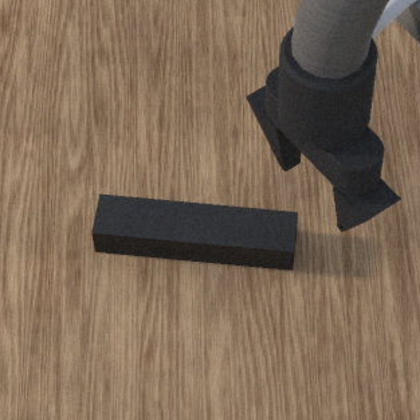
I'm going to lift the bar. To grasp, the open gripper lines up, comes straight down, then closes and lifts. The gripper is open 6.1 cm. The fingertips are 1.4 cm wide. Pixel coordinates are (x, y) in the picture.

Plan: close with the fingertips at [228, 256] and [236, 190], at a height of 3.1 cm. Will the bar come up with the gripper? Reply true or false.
false
